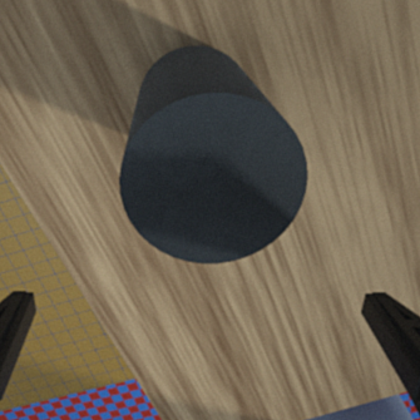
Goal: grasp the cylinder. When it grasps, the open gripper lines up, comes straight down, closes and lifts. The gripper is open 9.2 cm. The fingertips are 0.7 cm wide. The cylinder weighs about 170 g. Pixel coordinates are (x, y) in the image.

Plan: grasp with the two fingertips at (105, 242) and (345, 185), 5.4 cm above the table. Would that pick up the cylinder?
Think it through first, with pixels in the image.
Way in: clear.
The fingers overlap it by 3.4 cm from their tips.
They only catch its edge, so the first finger pushes it aside.
Answer: No
